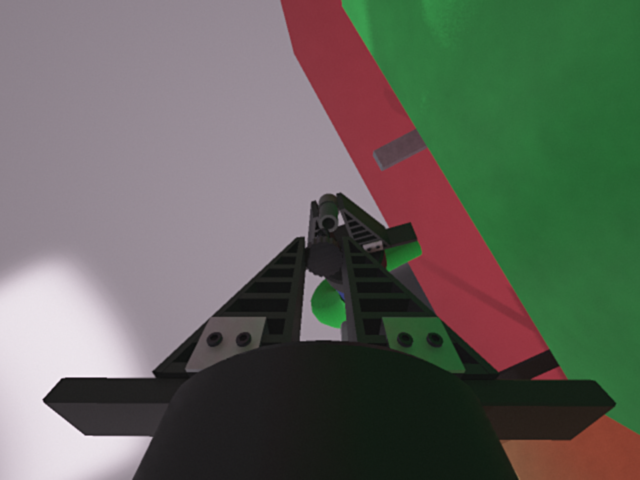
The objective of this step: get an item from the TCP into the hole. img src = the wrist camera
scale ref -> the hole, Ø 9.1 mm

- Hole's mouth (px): (328, 223)
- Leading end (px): (323, 233)
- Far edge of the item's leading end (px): (323, 239)
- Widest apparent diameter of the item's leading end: 12 px
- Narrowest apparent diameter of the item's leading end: 11 px
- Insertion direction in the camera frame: [0.04, -0.50, 0.87]
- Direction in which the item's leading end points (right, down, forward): [0.01, -0.36, 0.93]
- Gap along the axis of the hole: 16.8 mm
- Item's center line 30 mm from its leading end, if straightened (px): (322, 261)
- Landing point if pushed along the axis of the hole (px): (324, 222)
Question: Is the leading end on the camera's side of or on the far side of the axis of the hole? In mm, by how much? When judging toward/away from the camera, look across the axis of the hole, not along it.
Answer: Camera's side, 1.0 mm
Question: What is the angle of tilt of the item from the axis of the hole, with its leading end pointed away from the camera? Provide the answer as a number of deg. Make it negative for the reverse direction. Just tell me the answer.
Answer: 9
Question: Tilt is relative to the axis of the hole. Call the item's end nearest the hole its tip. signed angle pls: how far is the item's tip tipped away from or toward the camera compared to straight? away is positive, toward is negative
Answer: +9°
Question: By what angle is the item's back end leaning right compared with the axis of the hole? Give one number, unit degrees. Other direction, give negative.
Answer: 1
